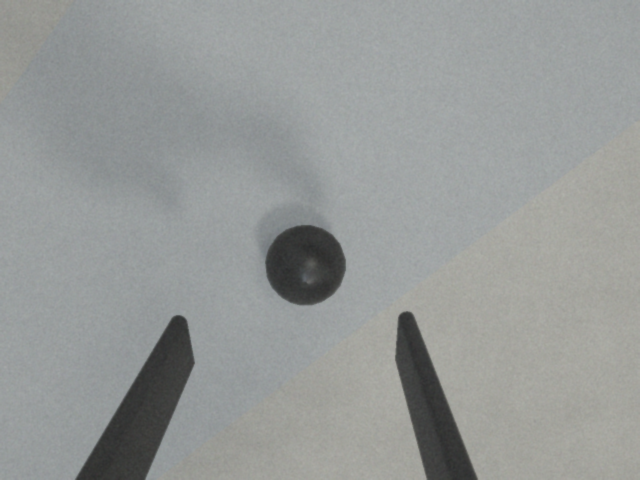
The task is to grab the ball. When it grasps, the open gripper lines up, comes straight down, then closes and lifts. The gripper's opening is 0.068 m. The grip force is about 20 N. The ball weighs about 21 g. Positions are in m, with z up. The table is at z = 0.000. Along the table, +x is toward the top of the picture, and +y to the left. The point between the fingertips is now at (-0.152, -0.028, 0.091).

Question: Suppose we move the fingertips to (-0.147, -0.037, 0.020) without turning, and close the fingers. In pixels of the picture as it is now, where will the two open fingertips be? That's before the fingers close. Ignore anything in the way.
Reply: (251, 242) and (388, 239)

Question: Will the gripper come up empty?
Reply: No.

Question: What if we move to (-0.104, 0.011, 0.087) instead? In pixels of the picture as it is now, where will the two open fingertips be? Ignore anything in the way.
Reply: (39, 199) and (271, 194)

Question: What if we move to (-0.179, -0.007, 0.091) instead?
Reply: (145, 401) and (332, 398)

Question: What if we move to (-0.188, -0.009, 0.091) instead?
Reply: (154, 418) and (337, 415)

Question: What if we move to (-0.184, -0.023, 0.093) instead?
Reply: (189, 417) and (377, 415)

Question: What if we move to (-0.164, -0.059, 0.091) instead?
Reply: (287, 367) and (483, 364)

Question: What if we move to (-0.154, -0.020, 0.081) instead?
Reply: (178, 327) and (367, 324)

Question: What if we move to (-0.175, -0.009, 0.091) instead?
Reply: (147, 393) and (336, 390)

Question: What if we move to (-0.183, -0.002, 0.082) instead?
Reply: (142, 392) and (317, 389)
